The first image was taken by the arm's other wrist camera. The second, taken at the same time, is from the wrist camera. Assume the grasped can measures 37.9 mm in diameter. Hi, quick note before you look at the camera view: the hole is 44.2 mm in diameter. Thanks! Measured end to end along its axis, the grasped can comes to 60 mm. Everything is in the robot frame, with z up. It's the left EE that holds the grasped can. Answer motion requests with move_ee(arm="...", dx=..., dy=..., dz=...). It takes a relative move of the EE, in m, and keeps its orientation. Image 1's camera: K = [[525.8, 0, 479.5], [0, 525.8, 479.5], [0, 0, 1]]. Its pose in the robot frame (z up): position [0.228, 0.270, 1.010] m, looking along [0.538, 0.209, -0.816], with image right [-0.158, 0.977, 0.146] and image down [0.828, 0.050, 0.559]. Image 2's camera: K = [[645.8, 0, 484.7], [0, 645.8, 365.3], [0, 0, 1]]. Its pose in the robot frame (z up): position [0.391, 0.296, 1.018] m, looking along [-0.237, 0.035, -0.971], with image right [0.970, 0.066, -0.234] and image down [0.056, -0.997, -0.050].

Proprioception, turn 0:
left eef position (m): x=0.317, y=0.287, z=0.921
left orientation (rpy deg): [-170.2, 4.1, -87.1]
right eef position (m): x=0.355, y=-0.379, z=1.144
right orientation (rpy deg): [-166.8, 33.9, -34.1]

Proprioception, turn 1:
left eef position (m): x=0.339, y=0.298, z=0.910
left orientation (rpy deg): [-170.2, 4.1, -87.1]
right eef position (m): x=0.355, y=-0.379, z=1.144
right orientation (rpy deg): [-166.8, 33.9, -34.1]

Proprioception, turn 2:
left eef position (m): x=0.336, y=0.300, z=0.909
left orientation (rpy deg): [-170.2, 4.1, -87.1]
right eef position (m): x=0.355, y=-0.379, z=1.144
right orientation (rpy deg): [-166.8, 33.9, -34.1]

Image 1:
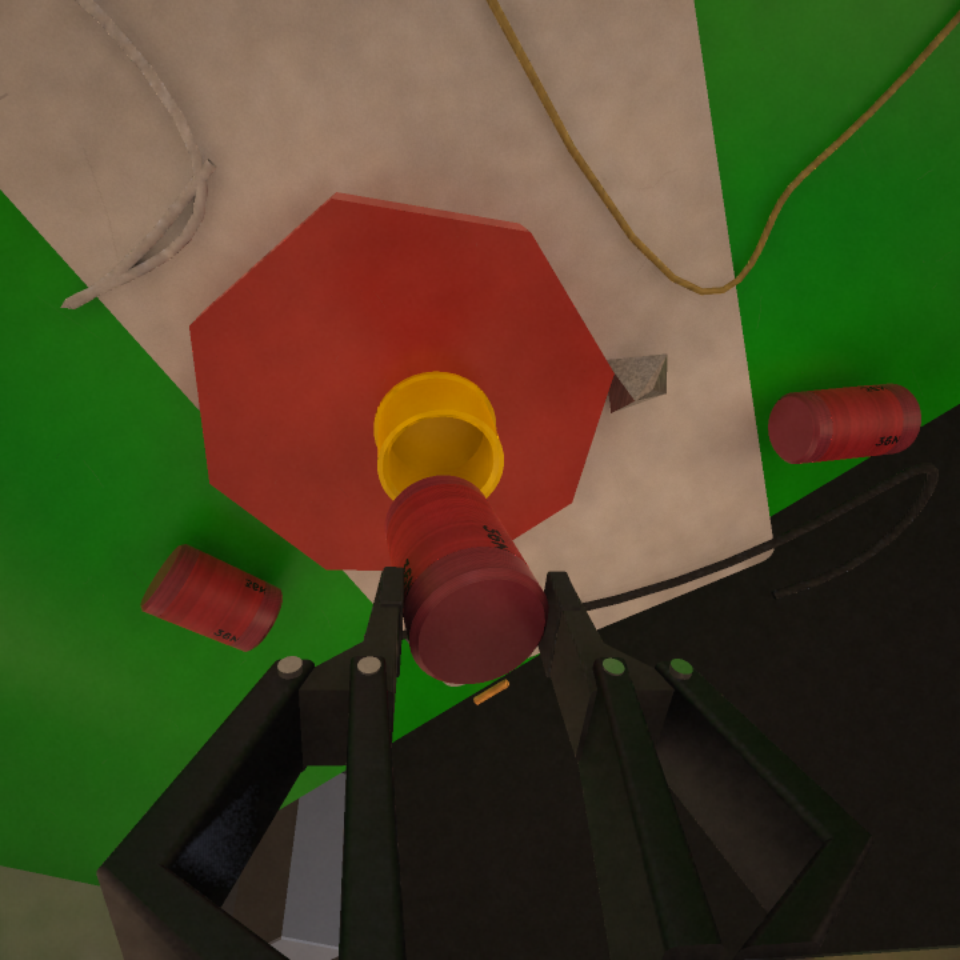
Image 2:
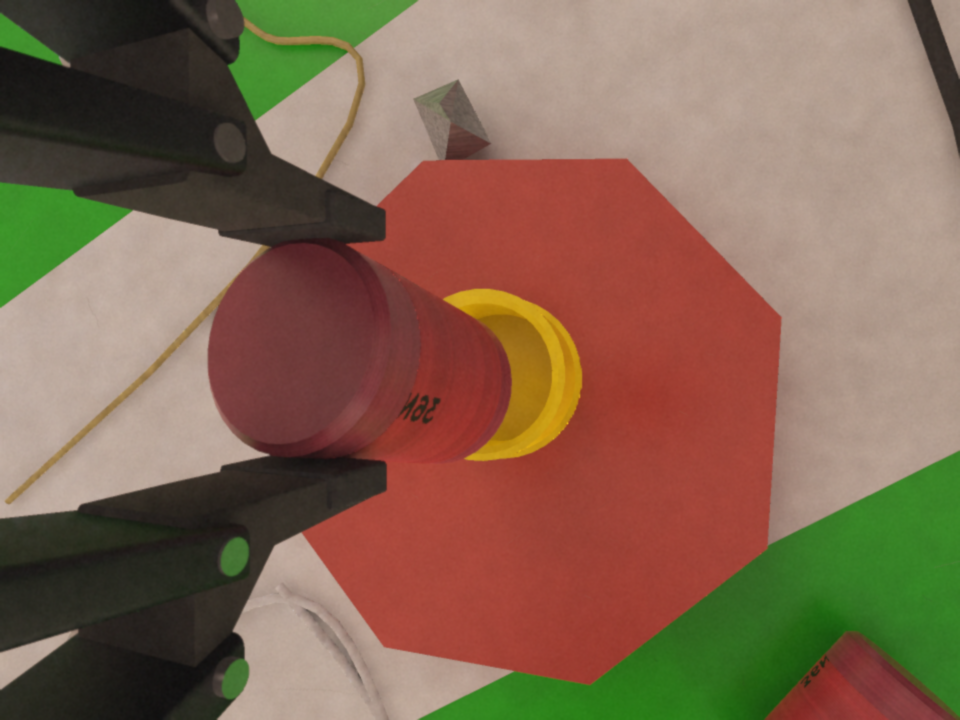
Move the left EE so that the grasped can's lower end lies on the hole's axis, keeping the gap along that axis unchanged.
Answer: move_ee(arm="left", dx=0.000, dy=0.005, dz=0.000)
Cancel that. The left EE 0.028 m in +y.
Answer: move_ee(arm="left", dx=0.000, dy=0.028, dz=0.000)
